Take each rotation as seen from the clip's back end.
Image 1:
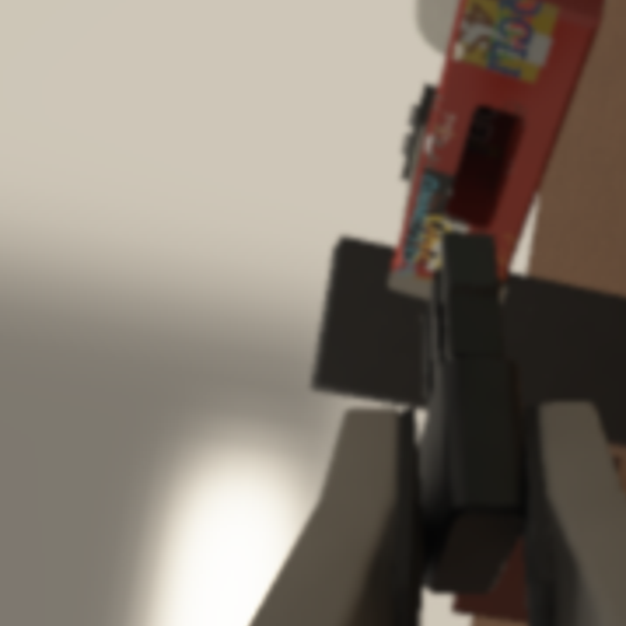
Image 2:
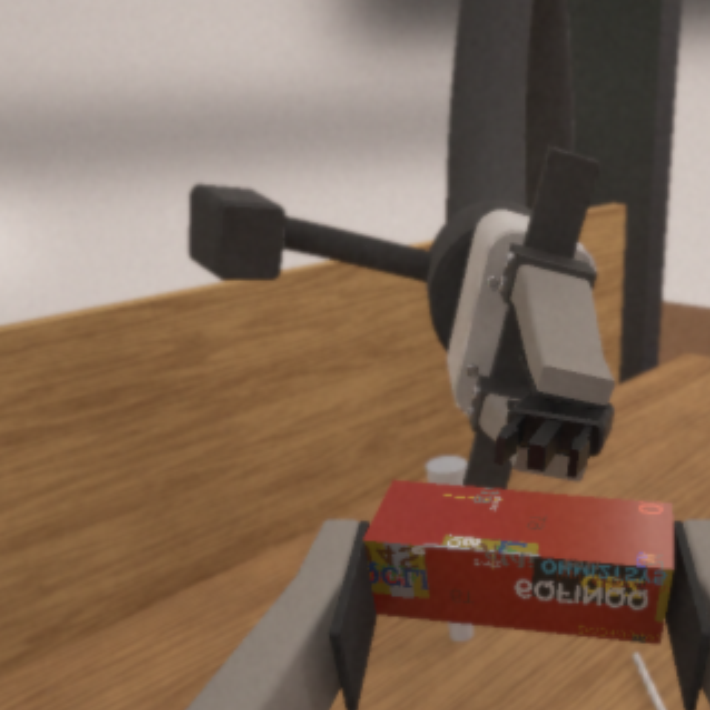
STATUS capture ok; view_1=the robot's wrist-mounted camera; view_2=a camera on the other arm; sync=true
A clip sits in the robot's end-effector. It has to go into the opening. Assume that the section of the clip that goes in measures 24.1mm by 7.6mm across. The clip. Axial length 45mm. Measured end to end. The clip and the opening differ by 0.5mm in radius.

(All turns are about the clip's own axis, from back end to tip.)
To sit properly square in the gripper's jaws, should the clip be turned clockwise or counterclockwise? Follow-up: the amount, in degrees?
10° counterclockwise
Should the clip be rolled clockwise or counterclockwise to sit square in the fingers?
counterclockwise
